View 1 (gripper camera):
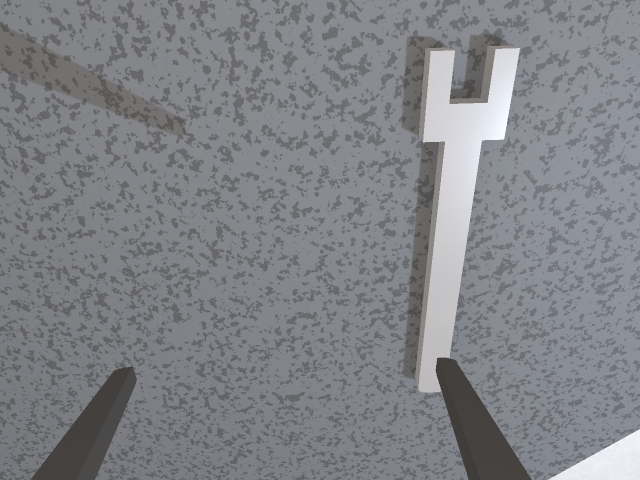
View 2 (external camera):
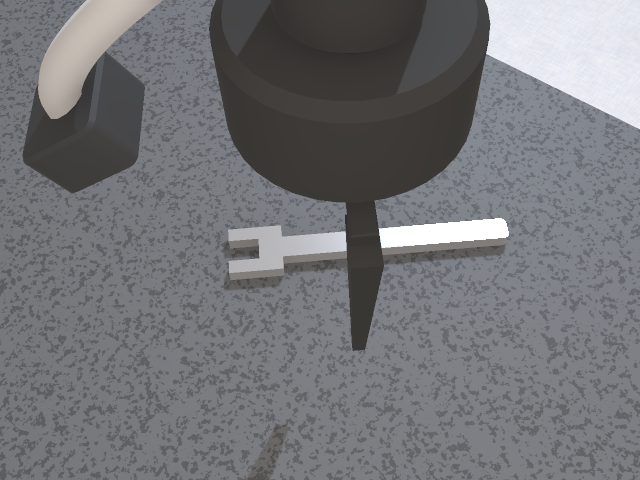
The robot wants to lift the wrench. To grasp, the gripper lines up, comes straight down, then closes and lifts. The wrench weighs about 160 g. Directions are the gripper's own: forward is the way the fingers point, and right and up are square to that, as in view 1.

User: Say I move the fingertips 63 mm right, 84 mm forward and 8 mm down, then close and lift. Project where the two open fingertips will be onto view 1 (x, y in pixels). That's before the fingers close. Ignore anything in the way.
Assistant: (355, 233) and (536, 227)

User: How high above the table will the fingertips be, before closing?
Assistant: 3 mm

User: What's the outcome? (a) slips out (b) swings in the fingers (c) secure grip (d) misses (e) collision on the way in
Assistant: c

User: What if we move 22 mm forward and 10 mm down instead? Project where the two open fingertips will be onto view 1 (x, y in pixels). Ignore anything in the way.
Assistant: (166, 341) and (416, 334)

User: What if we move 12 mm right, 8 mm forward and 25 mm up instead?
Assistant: (172, 271) and (489, 261)

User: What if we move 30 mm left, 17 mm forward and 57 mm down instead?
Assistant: (104, 458) and (324, 451)

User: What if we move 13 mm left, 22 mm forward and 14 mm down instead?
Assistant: (128, 352) and (373, 345)

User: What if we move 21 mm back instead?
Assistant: (101, 445) and (459, 434)

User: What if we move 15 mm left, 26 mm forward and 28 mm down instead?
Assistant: (136, 376) and (365, 369)
